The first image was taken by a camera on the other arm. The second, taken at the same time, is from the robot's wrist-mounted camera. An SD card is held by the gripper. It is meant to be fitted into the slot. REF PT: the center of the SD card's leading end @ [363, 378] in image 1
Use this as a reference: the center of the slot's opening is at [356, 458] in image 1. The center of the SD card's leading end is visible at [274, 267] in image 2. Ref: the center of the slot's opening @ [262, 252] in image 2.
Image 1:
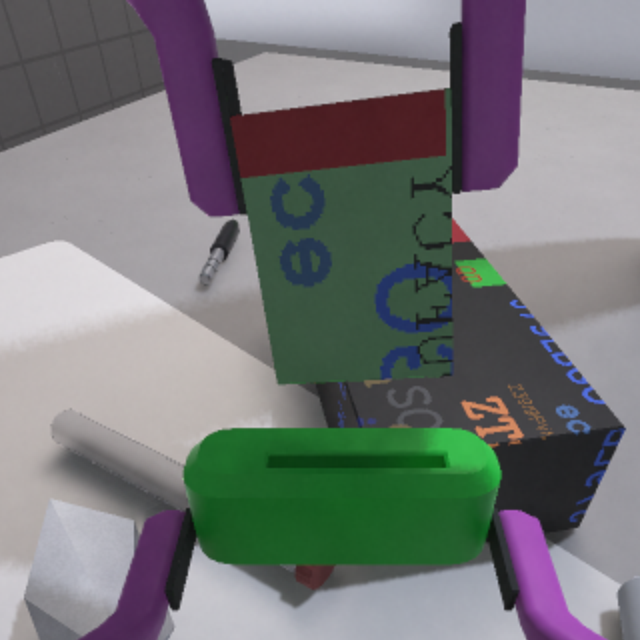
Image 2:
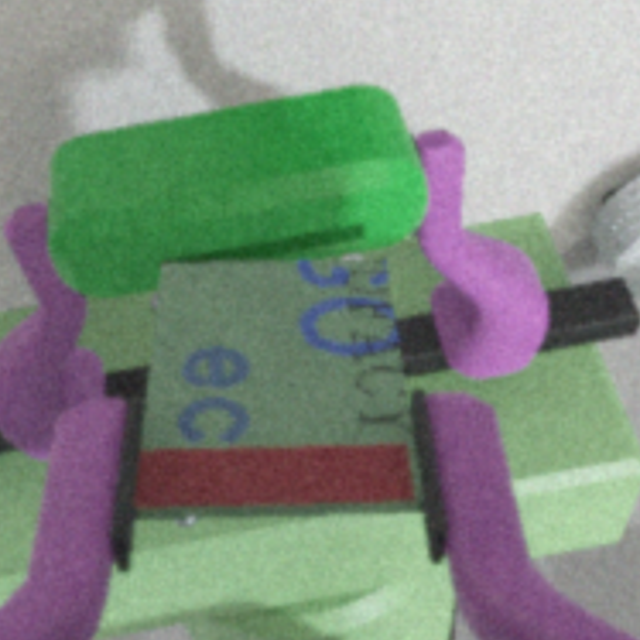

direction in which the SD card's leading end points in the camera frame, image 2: [-0.03, -0.67, 0.74]
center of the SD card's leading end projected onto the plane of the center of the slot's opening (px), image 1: [362, 429]

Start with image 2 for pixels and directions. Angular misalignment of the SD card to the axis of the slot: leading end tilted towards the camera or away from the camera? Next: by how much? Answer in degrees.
away, 9°

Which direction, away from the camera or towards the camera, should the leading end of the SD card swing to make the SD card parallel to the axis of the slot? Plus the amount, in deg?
towards, 9°
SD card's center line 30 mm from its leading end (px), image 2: [278, 491]
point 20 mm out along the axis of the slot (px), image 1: [359, 325]
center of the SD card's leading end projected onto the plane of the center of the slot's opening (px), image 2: [263, 210]

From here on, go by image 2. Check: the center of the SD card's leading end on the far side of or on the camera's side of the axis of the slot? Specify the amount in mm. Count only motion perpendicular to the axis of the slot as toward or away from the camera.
camera's side, 6.8 mm

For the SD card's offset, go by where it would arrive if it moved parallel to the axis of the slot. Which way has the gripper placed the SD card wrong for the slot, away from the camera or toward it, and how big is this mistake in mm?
Toward the camera, 6.8 mm.

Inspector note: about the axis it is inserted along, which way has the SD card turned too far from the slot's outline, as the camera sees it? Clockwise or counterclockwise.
clockwise

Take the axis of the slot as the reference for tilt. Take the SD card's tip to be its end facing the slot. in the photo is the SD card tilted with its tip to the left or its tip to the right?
right

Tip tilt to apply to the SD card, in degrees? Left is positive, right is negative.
+6°
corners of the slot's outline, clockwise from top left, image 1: [268, 452], [444, 452], [446, 465], [266, 465]
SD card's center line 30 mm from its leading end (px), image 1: [340, 123]
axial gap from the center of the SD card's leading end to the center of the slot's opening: 8.8 mm
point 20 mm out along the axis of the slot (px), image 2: [287, 389]

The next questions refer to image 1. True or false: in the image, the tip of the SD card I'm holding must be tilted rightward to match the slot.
False

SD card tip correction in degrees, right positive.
-6
